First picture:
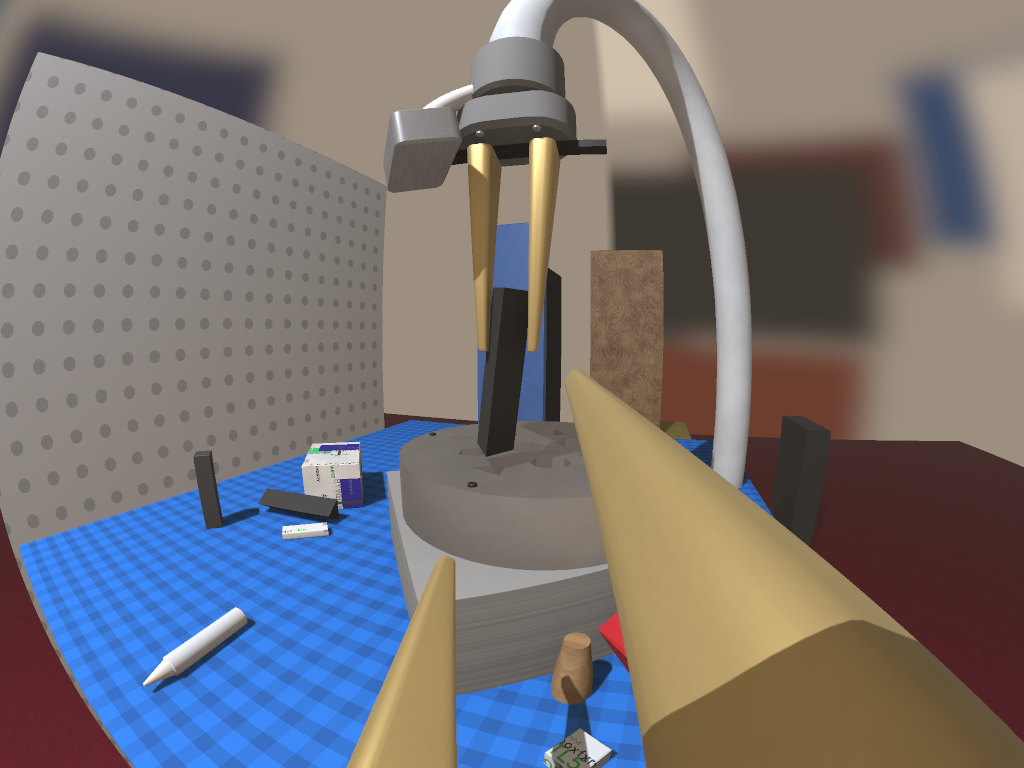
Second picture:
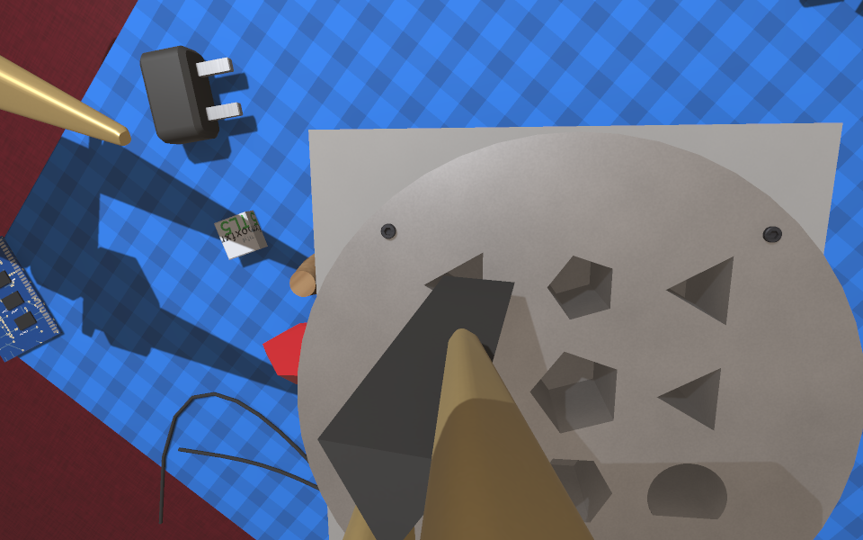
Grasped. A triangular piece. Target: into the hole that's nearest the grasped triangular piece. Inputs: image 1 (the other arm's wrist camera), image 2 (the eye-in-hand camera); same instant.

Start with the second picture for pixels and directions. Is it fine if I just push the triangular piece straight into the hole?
Not yet. Tilt the triangular piece's back end 7° to the right and 4° toward the top of the picture, pivoting on its tip. Turn it 33° anticlockwise, as seen from its back end. Shift the triangular piece 0.0053 m to the left and 0.0017 m toward the top of the picture. Then slide it straight in.
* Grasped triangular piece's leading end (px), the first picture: [492, 449]
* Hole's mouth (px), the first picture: [492, 468]
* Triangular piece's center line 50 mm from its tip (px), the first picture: [501, 365]
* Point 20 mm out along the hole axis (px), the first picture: [492, 435]
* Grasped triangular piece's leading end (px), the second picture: [477, 298]
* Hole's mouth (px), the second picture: [462, 285]
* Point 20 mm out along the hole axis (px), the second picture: [459, 300]
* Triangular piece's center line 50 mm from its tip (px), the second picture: [445, 366]
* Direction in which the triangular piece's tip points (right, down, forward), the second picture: [0.23, -0.26, 0.94]
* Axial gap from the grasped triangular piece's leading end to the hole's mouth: 0.0100 m
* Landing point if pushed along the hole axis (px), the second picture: [478, 291]
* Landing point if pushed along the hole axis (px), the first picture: [492, 465]
